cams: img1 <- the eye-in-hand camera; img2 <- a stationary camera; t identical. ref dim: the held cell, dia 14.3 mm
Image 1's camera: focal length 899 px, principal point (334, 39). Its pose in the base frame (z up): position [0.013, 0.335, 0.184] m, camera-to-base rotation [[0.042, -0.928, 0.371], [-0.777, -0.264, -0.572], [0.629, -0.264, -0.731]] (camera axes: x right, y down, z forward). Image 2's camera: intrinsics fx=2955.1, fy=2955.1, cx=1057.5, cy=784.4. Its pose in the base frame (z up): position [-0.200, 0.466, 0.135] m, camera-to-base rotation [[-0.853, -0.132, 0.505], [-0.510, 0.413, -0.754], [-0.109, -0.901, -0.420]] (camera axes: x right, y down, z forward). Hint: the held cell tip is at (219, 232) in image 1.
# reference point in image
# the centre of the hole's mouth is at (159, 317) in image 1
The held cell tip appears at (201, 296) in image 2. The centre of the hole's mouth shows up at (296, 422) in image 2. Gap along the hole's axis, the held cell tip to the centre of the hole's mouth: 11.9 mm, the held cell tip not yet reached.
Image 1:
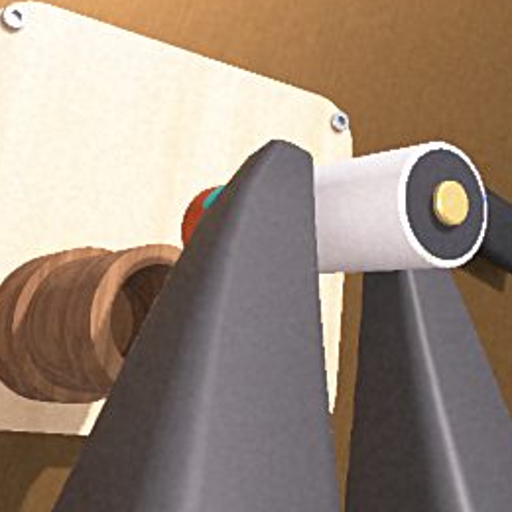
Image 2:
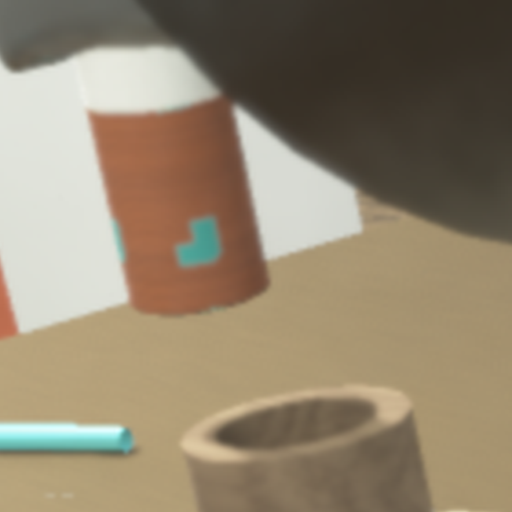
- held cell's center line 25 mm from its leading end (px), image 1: (315, 220)
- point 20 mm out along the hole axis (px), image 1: (226, 312)
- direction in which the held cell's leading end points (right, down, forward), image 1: [-0.62, 0.23, 0.75]
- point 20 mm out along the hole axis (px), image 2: (253, 231)
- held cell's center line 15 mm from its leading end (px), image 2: (170, 153)
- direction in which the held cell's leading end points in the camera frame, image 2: [0.08, 0.89, 0.45]
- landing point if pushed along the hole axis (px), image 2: (227, 406)
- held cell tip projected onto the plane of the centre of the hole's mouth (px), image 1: (181, 239)
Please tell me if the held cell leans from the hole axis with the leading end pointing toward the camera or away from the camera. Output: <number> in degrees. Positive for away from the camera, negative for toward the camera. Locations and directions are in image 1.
1
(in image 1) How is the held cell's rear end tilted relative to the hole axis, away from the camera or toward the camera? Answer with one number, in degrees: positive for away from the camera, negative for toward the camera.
-1
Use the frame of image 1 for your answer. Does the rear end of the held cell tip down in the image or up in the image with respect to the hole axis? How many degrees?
2° down
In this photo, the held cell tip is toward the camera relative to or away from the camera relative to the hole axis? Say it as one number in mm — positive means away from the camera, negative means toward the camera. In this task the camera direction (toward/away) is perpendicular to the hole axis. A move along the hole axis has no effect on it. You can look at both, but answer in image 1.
5.4
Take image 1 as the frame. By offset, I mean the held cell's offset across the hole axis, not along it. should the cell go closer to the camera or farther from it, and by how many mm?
closer to the camera, 5.4 mm
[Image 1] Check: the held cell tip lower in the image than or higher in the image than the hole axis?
higher
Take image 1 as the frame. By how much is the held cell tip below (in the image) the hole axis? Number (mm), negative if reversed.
-11.8
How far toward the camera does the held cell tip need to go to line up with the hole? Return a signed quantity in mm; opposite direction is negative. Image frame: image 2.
11.2
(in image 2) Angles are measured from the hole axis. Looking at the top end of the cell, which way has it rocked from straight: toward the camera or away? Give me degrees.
Toward the camera, 2°
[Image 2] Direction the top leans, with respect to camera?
Toward the camera.
